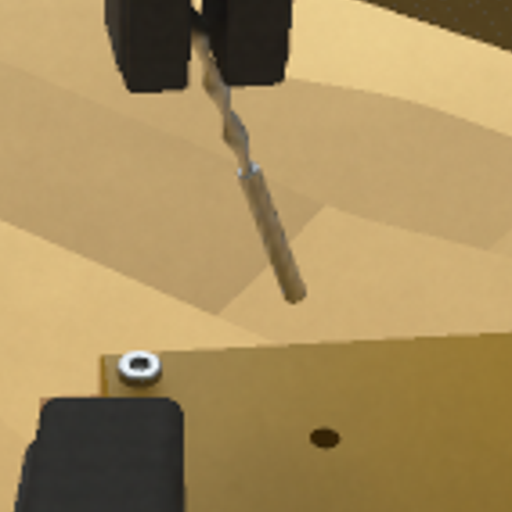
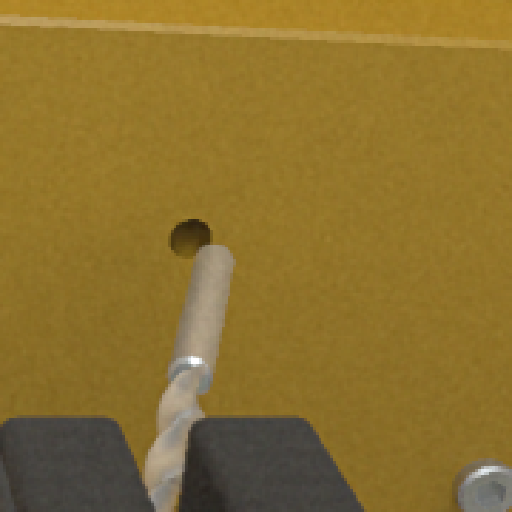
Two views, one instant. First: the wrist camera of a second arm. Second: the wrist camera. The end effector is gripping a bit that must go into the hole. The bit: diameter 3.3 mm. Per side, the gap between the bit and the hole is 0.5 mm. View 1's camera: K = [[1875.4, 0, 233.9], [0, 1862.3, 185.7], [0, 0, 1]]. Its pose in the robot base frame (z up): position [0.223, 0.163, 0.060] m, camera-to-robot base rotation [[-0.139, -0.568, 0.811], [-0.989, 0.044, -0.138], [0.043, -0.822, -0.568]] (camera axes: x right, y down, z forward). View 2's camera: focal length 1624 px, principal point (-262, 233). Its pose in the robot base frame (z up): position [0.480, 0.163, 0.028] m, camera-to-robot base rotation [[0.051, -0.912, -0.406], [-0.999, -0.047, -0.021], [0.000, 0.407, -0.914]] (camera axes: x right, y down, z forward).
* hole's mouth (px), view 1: (325, 438)
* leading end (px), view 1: (296, 297)
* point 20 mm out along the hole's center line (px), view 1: (335, 328)
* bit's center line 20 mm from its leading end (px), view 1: (254, 187)
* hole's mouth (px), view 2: (190, 238)
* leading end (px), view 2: (214, 260)
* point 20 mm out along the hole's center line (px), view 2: (248, 331)
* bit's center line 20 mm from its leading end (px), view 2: (193, 360)
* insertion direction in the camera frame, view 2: [0.00, -0.41, 0.91]
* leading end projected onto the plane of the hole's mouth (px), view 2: (158, 172)
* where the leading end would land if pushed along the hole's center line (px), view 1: (287, 407)
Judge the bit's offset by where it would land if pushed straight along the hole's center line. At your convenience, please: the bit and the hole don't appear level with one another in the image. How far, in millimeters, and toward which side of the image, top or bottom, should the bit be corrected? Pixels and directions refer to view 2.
Toward the bottom, 7.1 mm
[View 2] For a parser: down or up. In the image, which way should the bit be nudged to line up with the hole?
down
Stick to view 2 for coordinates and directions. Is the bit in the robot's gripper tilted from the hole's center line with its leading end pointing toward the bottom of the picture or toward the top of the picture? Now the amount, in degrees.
down, 1°
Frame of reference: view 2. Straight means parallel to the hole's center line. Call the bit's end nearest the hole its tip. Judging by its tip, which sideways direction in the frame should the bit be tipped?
Left
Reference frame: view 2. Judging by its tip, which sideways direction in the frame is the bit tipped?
Right
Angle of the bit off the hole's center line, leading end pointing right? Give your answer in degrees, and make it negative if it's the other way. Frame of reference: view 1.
19
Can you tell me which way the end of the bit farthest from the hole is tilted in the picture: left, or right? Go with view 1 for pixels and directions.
Left
